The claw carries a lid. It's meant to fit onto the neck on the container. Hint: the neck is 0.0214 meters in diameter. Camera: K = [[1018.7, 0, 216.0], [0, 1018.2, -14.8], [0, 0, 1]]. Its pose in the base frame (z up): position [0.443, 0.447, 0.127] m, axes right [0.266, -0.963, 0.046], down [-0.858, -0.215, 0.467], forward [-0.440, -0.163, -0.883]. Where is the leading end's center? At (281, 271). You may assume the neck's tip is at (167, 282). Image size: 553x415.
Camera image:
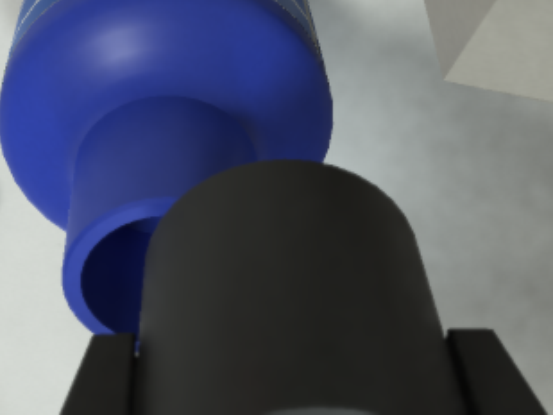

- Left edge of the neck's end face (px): (66, 290)
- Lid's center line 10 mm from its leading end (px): (290, 353)
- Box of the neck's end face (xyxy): [66, 203, 268, 354]
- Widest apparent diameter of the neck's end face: 202 px
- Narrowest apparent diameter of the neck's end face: 151 px
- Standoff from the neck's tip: 8.1 mm
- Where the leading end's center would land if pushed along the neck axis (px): (273, 213)
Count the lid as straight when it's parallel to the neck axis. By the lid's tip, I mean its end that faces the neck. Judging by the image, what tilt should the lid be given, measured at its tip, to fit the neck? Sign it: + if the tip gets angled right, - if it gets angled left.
-2°
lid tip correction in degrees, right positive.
-2
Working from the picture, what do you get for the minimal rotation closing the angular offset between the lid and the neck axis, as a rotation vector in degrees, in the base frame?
[3, -3, 0]
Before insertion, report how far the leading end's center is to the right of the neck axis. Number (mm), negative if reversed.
11.0
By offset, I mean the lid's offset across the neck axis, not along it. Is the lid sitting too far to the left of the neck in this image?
No
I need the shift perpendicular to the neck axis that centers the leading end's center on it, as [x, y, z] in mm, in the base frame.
[-11.2, 7.9, 0.0]
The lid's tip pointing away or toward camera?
away
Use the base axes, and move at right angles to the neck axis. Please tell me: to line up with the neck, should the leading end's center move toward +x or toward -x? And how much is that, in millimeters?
11.2 mm -x
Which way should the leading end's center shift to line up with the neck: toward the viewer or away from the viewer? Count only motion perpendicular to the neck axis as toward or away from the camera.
Away
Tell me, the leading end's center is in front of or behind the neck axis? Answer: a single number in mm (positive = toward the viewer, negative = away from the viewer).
8.1
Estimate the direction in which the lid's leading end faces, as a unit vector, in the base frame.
[-0.05, -0.05, -1.00]
